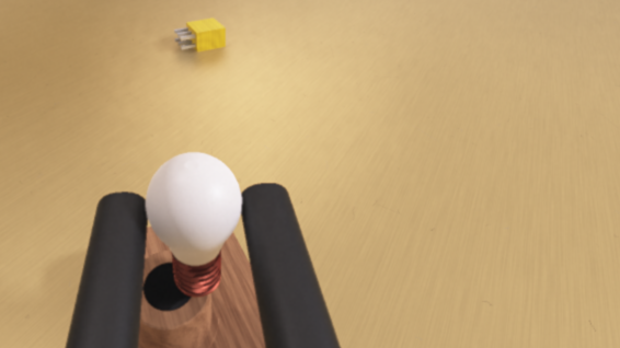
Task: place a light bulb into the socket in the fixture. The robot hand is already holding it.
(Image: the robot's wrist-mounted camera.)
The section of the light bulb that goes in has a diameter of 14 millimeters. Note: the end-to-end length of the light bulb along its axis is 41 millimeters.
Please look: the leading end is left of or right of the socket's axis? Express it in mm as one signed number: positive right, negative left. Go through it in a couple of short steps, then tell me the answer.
Leading end at (197, 275), socket at (169, 285)
Gap along the axis ≈ 3.6 mm
Pushed straight in, it lands at (198, 283)
Its miss has a component of 29.3 px right
Scale that way ≈ 3.43 px/mm
Offset = 29.3 / 3.43 = 8.5 mm
=> +8.5
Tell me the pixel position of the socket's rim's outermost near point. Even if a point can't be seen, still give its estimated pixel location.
(170, 311)
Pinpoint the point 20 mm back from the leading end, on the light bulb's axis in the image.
(195, 226)
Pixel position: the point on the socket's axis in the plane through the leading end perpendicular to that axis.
(168, 277)
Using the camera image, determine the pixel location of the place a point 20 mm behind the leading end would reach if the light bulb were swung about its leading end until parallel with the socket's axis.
(195, 226)
